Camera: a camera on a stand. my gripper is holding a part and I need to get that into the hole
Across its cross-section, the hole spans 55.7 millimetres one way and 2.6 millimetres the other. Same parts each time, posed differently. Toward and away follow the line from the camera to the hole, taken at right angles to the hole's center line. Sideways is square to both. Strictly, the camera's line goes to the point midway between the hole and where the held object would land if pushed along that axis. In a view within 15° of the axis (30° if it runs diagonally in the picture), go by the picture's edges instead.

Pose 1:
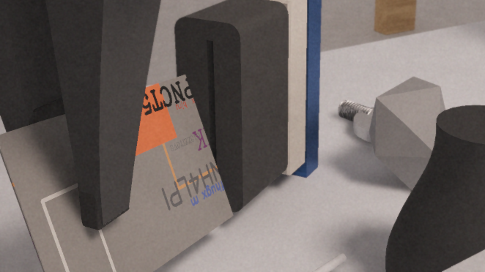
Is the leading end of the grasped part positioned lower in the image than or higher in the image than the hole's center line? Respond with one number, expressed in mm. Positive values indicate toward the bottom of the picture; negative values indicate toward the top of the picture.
+8.7

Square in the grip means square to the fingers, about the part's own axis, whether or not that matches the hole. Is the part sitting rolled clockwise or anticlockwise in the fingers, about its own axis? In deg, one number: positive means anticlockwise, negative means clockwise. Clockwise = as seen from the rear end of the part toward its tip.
+24

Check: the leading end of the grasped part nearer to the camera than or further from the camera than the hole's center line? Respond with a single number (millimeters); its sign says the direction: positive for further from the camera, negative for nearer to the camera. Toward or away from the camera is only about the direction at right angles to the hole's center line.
+6.0

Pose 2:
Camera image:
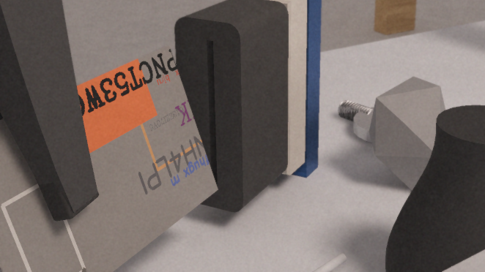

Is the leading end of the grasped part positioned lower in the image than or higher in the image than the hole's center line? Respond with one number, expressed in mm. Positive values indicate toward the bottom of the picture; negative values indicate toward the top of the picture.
-2.3

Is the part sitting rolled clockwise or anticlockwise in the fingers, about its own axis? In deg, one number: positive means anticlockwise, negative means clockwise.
0

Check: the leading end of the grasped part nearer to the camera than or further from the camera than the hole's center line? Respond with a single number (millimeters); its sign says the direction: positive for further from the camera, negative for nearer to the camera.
-1.7

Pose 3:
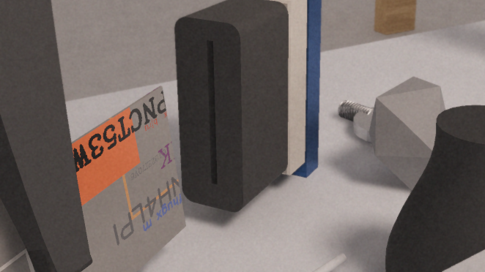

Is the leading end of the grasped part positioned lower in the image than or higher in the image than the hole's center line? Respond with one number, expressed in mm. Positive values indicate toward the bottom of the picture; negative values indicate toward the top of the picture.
+5.7

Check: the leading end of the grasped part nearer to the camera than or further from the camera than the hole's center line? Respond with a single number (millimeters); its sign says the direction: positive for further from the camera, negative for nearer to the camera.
+4.8

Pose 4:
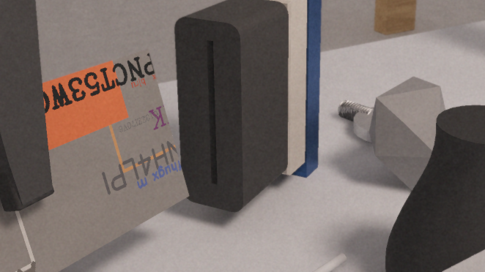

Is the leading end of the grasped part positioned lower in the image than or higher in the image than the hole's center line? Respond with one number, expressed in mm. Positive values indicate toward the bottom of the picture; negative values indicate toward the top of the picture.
-5.3

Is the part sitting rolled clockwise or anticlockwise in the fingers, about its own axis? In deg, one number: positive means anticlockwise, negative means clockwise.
0

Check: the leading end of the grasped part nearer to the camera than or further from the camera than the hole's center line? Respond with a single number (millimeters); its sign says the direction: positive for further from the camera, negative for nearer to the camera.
+7.2

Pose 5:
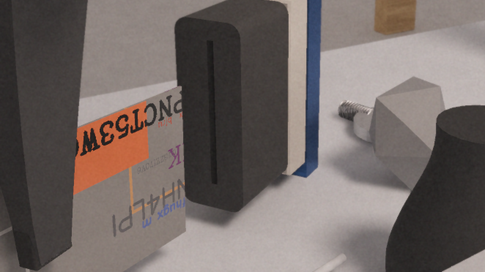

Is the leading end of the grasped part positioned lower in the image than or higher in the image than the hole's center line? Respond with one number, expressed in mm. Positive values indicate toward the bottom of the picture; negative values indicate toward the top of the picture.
+8.0

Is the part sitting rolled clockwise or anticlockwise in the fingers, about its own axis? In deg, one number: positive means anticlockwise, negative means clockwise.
-5

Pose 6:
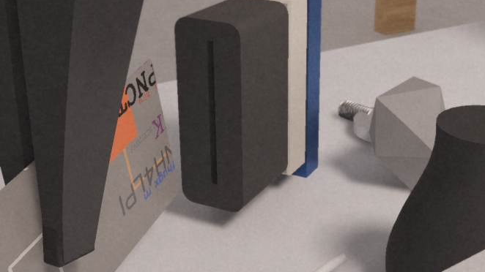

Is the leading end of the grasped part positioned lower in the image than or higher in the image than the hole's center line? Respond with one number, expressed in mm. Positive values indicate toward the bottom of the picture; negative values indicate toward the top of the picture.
-4.6

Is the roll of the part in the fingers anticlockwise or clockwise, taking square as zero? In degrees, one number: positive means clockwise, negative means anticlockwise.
+1

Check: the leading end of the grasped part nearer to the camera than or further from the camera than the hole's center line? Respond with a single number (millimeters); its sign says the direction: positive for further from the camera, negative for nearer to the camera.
+8.4

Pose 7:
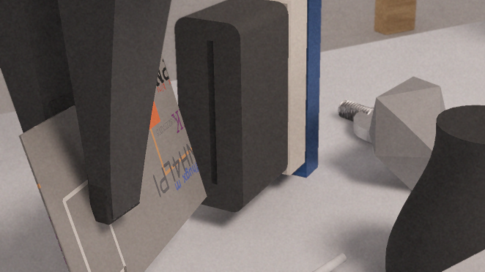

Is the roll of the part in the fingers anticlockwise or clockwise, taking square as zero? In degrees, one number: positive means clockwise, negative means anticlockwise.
-18

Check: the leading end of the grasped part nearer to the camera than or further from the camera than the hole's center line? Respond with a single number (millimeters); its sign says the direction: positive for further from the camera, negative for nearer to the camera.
+7.1

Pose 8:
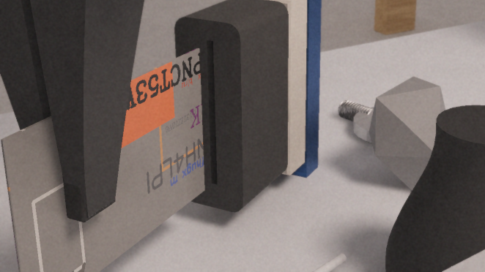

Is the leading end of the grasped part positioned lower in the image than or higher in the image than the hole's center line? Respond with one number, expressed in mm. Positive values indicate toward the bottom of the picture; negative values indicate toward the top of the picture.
0.0

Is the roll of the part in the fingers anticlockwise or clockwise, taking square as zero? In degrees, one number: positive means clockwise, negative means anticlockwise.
0

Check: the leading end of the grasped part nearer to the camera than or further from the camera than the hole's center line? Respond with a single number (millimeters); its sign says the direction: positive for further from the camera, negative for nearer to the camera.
0.0
